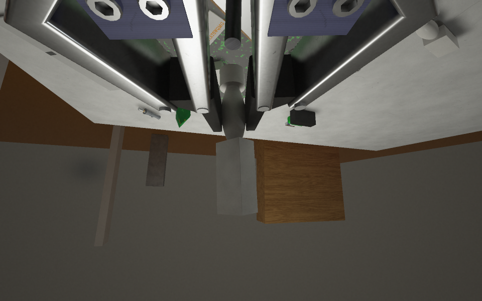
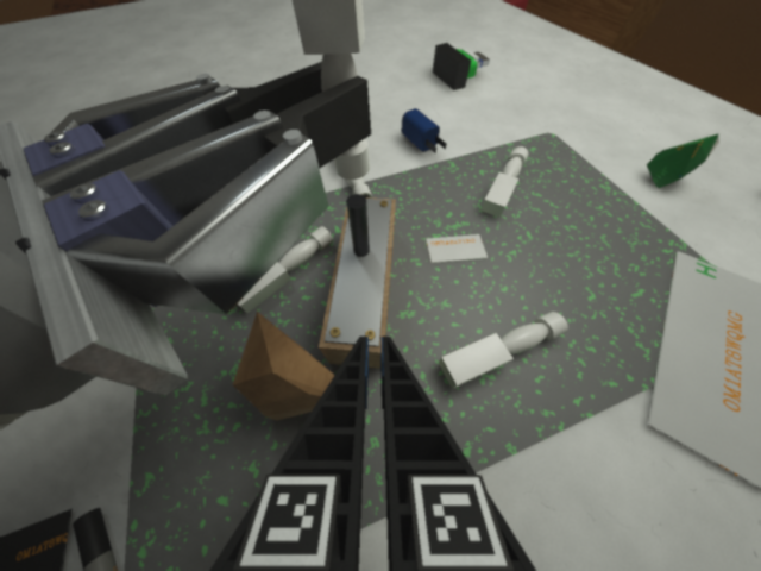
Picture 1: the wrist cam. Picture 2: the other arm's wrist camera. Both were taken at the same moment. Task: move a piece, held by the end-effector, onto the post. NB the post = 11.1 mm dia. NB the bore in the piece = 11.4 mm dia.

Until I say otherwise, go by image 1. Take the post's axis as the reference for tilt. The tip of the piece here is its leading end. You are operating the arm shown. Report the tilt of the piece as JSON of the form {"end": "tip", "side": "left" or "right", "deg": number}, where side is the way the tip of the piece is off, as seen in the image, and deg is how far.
{"end": "tip", "side": "left", "deg": 3.4}
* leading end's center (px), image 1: (231, 71)
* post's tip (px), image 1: (232, 44)
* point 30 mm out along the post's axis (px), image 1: (231, 84)
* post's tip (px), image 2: (356, 201)
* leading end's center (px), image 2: (353, 169)
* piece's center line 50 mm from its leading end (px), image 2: (333, 35)
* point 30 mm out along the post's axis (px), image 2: (351, 151)
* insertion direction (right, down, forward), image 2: [0.02, 0.51, 0.86]
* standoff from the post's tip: 20 mm
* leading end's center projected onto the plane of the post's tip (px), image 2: (356, 201)
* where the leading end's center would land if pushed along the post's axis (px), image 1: (232, 44)
